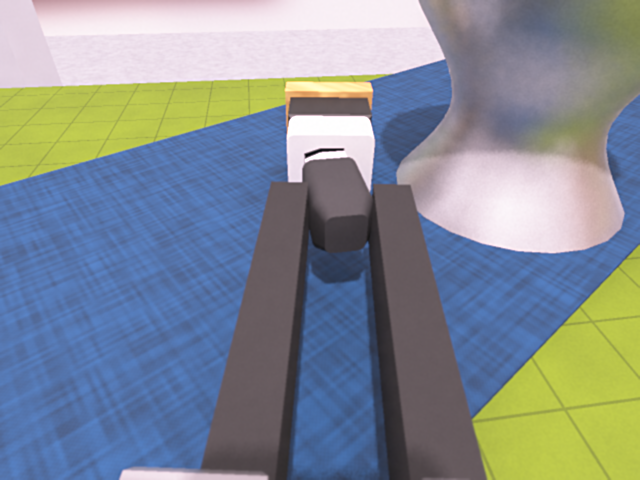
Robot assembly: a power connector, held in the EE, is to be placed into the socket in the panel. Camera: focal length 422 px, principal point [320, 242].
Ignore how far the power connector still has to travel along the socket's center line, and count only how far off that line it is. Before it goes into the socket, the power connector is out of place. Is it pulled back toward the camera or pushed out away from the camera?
Pulled back
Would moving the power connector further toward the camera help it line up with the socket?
No
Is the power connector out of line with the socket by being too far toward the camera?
Yes
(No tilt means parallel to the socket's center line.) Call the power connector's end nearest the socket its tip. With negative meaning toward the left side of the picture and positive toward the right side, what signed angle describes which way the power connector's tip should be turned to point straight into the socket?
+9.0°
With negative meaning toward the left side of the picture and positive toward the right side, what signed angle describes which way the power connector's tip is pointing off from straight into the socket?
-9.0°
